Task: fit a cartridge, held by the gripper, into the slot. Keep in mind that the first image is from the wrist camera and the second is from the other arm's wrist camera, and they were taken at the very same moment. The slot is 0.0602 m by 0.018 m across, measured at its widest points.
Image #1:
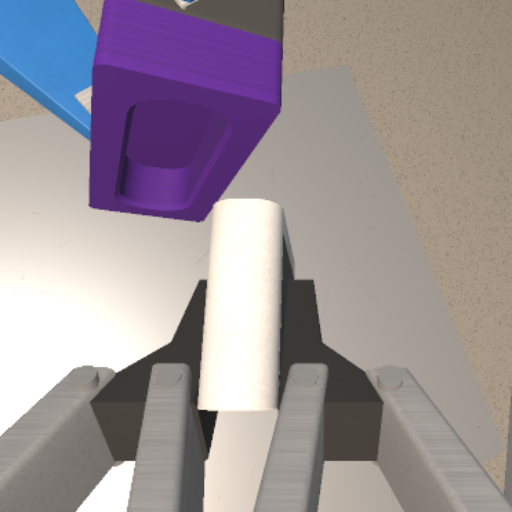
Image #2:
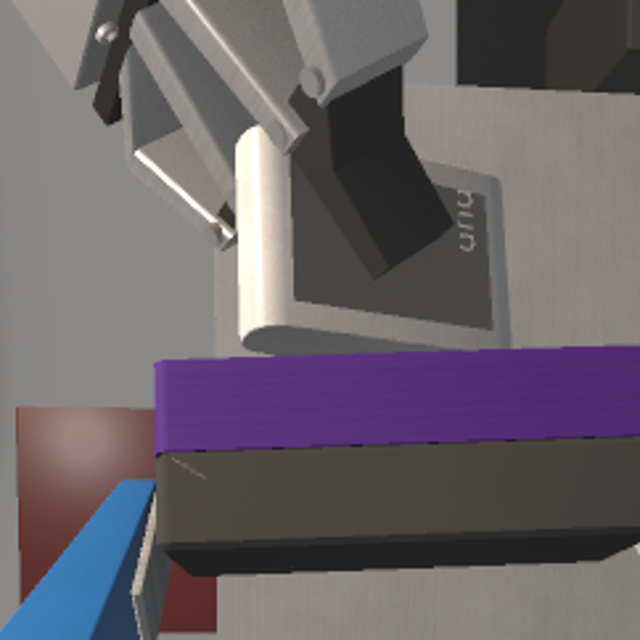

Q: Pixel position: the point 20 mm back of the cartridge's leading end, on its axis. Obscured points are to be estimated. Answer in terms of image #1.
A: (257, 321)
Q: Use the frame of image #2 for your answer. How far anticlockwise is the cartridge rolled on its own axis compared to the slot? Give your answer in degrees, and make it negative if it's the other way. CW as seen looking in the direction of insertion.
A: 24
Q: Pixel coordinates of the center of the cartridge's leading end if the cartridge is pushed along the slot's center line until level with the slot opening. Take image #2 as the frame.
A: (386, 428)
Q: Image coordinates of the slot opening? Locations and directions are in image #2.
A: (396, 387)
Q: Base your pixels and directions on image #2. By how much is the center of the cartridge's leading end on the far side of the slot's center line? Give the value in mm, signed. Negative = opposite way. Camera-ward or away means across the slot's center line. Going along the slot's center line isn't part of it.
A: 24.0
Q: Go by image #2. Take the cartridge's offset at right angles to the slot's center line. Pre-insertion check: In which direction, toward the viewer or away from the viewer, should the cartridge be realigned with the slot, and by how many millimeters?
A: Toward the viewer, 24.0 mm
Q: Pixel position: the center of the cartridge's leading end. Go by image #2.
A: (382, 354)
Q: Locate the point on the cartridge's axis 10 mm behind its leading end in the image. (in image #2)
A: (380, 305)
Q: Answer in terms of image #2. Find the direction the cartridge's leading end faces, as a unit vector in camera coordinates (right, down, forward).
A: [0.04, 0.99, -0.13]
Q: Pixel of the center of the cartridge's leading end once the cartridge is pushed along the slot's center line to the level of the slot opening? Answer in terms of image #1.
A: (263, 183)
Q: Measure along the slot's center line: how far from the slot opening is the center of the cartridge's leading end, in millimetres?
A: 14.7 mm
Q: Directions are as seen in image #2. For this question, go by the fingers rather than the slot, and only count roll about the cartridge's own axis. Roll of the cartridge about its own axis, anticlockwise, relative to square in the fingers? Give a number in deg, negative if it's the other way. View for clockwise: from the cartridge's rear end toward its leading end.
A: 0
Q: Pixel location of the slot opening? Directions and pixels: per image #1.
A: (165, 168)
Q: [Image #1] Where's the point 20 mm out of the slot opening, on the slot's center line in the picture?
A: (156, 249)
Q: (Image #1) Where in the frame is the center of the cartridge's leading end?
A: (261, 239)
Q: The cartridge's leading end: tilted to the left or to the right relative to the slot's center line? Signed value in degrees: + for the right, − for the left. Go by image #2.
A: 0
